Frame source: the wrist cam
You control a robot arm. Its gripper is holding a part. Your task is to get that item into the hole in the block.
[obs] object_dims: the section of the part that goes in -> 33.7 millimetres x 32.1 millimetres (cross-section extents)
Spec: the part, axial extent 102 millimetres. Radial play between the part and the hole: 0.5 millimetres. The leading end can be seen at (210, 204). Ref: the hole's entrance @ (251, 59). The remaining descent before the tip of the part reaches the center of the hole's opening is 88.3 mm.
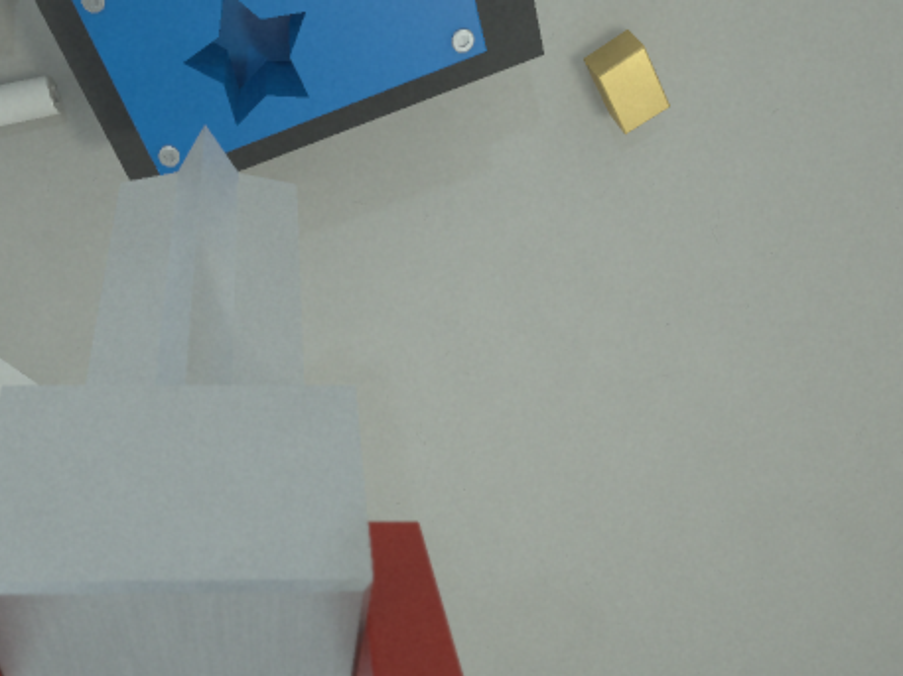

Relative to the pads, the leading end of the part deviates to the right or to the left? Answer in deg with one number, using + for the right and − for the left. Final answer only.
0
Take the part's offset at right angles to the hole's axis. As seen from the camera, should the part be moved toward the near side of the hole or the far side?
near
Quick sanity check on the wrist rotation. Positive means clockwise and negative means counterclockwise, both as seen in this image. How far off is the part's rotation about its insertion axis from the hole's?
22°
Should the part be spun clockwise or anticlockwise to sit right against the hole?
anticlockwise
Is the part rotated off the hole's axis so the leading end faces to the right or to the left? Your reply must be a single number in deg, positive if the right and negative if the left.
-1
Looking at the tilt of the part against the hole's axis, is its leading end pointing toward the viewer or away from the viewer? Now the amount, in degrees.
10° toward
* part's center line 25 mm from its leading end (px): (205, 286)
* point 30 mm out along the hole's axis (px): (249, 98)
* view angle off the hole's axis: 17°
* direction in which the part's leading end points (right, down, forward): [-0.03, -0.78, 0.62]
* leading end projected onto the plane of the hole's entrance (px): (226, 60)
